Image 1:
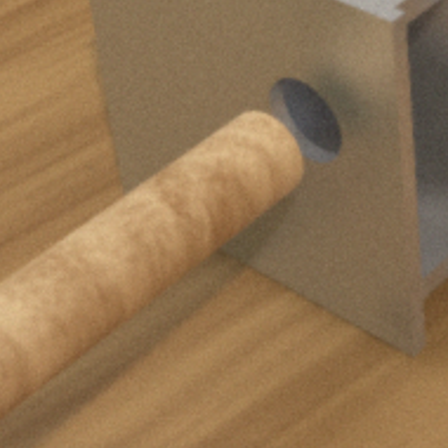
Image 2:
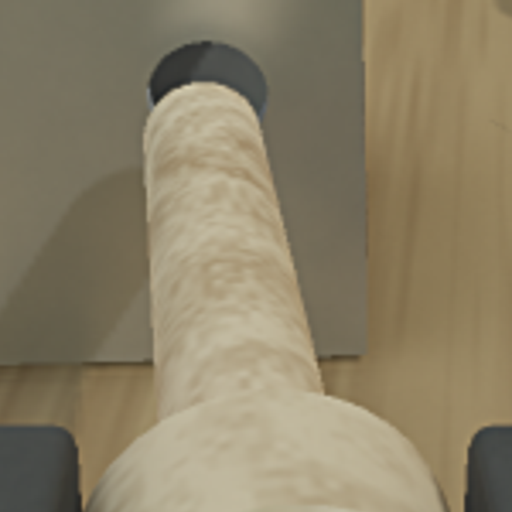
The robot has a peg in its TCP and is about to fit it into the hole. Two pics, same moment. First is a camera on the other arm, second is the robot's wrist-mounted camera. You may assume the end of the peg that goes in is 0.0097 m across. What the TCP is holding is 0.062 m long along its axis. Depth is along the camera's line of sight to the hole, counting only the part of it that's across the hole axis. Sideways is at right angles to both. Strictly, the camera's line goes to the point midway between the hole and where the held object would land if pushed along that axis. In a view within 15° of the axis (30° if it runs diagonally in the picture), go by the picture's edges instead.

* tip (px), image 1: [268, 150]
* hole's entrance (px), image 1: [305, 120]
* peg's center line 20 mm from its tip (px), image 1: [143, 243]
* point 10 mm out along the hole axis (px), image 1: [240, 168]
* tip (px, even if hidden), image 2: [201, 136]
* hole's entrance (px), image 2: [207, 96]
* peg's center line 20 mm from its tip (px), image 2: [218, 249]
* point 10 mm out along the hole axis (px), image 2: [202, 156]
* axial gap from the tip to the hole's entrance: 6 mm
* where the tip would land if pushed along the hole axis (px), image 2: [204, 103]
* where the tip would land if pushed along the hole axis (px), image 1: [303, 124]

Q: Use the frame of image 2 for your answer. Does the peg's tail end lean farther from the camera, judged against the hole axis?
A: no

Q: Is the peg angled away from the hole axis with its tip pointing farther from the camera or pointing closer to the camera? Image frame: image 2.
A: farther
